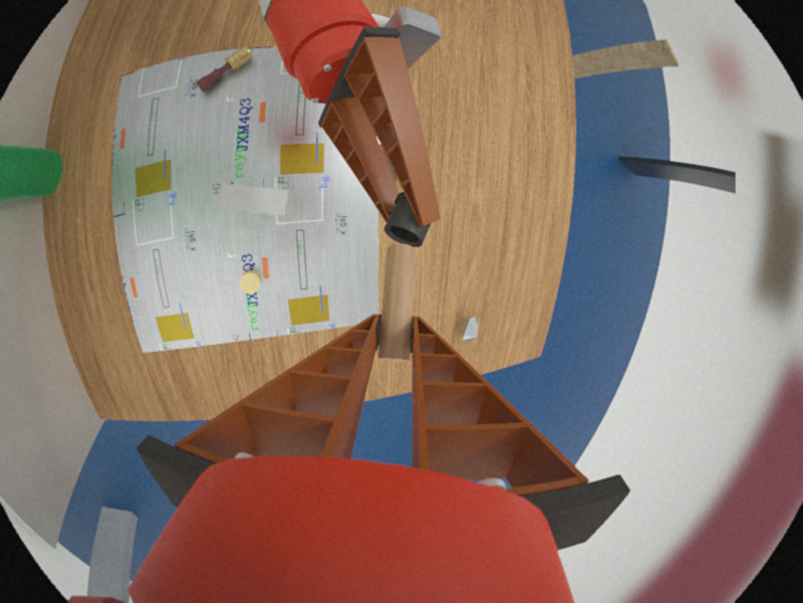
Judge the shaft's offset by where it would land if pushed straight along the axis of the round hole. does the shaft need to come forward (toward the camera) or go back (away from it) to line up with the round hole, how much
back, 6.5 mm
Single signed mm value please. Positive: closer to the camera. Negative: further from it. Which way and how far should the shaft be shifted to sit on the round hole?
-6.5
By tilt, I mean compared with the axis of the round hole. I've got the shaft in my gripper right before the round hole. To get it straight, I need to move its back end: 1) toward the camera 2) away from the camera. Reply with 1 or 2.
2
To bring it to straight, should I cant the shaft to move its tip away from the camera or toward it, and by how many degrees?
Tip toward the camera, 10°
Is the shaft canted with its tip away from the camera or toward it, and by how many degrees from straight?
Tip away from the camera, 10°
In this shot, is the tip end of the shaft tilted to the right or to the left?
It's tilted to the left.
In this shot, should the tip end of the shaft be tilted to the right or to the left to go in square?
It should be tilted to the right.
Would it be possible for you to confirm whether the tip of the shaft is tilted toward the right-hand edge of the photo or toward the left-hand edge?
It is tilted toward the left-hand edge.
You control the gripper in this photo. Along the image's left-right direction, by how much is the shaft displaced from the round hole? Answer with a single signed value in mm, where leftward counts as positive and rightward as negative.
-2.4 mm
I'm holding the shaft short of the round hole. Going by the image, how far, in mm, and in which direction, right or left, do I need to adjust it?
2.4 mm, left
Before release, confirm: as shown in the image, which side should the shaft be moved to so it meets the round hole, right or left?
Left
